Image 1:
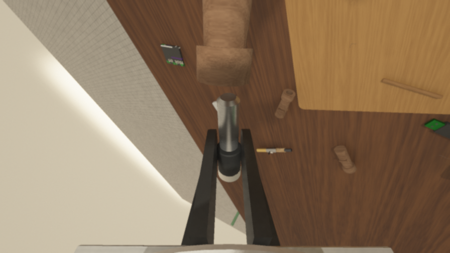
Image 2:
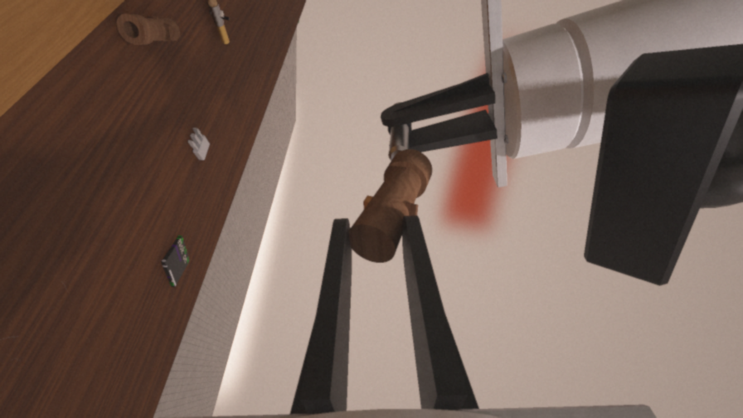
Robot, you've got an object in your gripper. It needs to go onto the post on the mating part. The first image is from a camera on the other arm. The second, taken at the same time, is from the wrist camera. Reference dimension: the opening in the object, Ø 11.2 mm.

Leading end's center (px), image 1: (223, 80)
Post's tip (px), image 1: (228, 96)
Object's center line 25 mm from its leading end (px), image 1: (227, 4)
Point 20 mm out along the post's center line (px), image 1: (227, 52)
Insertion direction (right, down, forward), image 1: [0.03, 0.76, 0.65]
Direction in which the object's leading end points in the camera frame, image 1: [-0.06, 0.90, 0.43]
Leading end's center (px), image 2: (411, 168)
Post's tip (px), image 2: (398, 156)
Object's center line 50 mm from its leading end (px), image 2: (375, 236)
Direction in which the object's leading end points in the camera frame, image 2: [0.37, -0.60, 0.71]
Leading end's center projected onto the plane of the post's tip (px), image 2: (411, 156)
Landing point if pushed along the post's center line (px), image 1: (223, 104)
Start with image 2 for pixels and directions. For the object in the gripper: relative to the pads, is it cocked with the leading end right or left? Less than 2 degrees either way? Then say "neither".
Right
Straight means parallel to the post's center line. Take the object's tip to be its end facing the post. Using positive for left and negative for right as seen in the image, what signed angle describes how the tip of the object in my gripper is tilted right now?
-16°
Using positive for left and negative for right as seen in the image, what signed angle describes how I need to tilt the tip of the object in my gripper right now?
16°
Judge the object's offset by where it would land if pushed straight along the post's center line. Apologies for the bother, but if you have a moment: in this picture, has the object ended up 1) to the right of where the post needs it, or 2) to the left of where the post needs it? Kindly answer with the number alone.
1
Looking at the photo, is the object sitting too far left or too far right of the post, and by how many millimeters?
Too far right, 7 mm
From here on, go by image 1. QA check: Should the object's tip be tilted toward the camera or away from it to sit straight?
The tip should be tilted 15° away from the camera.
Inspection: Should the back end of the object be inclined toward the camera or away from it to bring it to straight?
The back end should be inclined 15° toward the camera.
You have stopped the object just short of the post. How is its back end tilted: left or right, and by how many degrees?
Right, 5°
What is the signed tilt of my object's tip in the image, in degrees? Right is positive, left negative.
-5°
